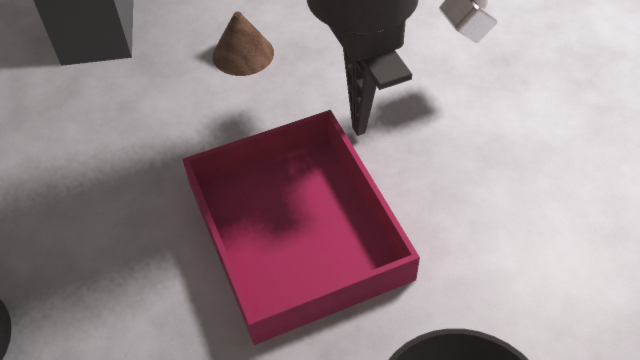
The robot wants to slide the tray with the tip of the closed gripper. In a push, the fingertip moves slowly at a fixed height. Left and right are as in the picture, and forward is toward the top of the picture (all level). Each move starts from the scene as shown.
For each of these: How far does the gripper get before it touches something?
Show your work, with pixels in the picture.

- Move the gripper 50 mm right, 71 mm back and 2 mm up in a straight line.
Path of the gripper's tip: [358, 130] to [429, 199]
Height above the table: 9 mm to 11 mm
Nothing is in the way.
Answer: All the way

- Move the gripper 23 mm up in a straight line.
Path of the gripper's tip: [358, 130] to [359, 110]
Height above the table: 9 mm to 32 mm
Nothing is in the way.
Answer: All the way
